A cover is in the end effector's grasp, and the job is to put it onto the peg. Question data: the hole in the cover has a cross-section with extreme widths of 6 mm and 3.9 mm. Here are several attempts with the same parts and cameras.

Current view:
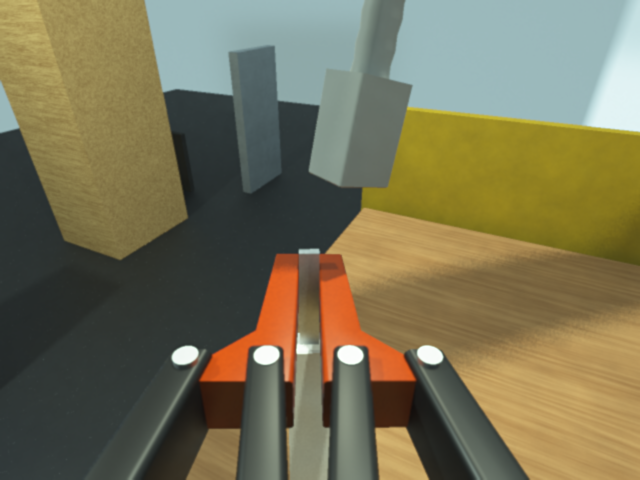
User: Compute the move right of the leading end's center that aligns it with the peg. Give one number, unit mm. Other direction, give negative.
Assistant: -10
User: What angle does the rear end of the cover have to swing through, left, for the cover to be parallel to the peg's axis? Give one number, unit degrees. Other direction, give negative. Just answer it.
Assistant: 10
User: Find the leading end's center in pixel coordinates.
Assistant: (348,180)
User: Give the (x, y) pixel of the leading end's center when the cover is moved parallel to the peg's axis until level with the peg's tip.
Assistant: (345,251)

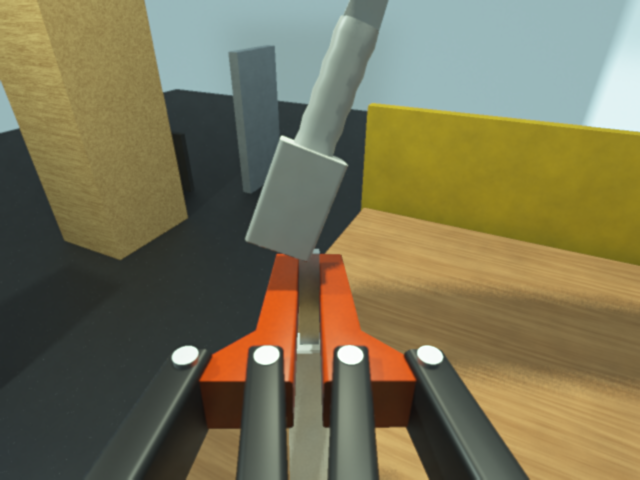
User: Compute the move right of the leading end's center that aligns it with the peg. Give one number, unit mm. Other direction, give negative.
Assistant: 8
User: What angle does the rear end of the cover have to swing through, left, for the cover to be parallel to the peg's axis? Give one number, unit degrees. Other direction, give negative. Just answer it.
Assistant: 21
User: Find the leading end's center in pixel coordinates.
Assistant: (278,243)
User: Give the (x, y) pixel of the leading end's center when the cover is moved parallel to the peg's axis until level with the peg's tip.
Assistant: (278,258)

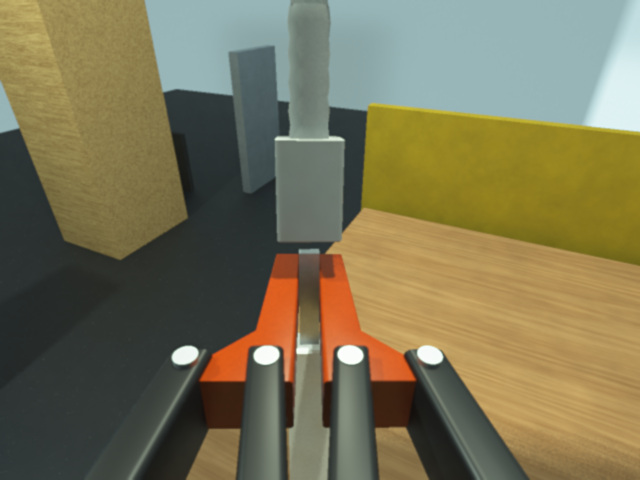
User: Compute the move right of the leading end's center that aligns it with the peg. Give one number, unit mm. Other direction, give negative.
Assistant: 0
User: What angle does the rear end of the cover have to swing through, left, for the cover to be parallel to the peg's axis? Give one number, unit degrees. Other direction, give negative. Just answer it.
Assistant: 0
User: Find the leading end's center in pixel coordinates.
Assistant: (309,234)
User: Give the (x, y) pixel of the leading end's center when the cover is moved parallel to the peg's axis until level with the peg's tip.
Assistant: (309,251)

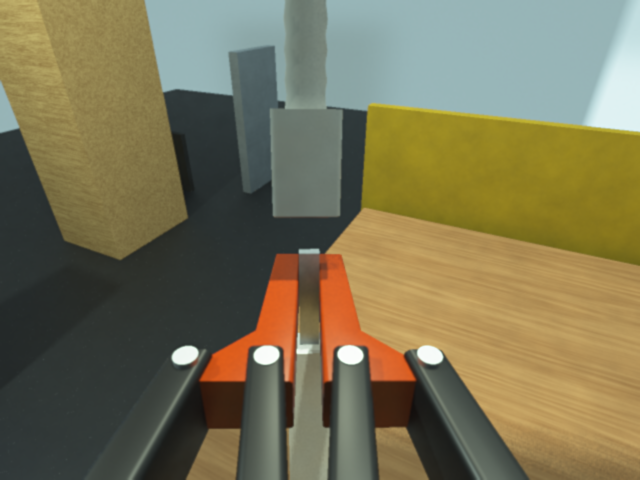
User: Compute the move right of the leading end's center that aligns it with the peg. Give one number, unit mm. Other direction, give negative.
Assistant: 1
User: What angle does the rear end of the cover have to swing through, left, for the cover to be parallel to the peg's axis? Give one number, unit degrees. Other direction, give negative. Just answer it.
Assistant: 0
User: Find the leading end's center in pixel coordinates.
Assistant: (306,210)
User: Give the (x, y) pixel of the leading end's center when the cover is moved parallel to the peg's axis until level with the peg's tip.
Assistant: (306,253)

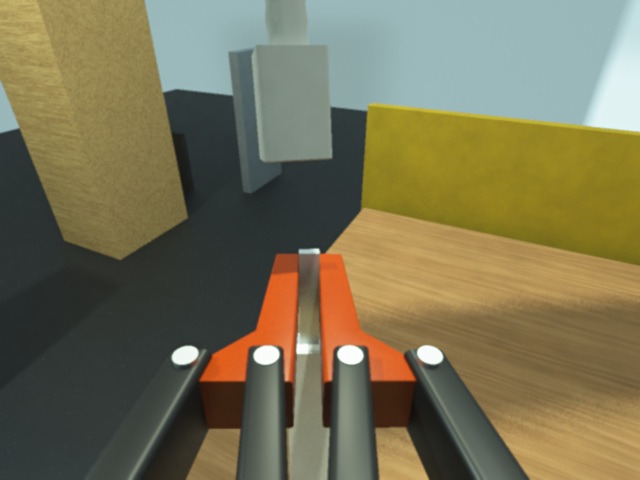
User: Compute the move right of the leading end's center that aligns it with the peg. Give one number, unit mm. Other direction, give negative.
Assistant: 4
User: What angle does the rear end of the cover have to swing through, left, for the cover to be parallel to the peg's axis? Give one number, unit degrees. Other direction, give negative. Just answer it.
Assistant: -3
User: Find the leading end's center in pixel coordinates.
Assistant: (294,159)
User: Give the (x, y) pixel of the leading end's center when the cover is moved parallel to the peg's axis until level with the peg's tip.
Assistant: (295,251)

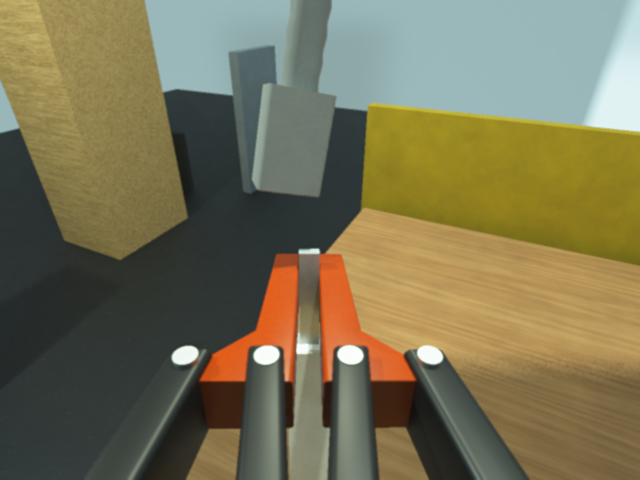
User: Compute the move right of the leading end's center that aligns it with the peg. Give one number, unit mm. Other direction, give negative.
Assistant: 6
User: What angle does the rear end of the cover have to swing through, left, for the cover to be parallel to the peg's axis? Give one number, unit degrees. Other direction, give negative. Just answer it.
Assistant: 9
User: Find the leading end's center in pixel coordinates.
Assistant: (284,188)
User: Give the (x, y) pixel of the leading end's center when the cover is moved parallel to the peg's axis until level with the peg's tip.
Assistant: (285,246)
